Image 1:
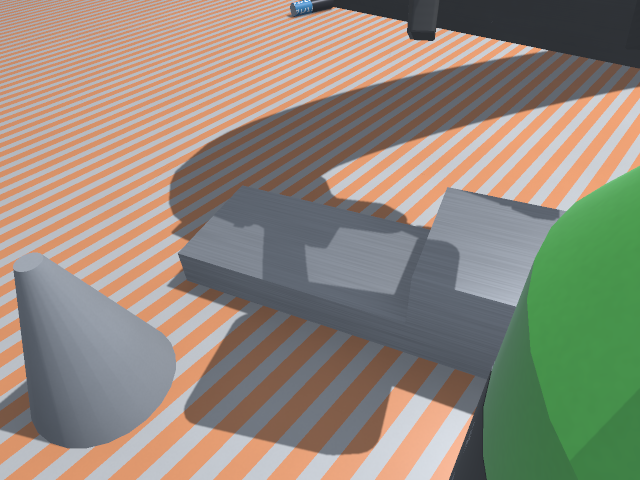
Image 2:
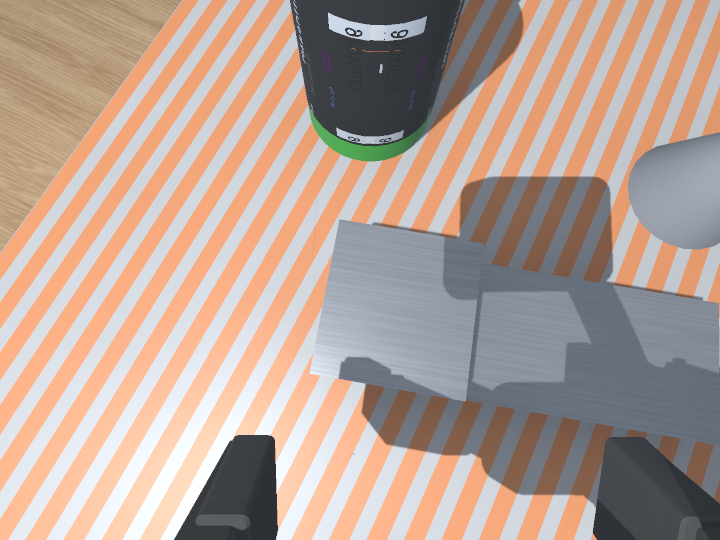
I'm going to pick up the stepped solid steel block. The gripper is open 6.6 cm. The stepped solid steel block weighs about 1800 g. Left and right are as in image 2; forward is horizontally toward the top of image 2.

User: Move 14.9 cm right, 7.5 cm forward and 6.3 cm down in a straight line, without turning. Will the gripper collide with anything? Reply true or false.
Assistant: false
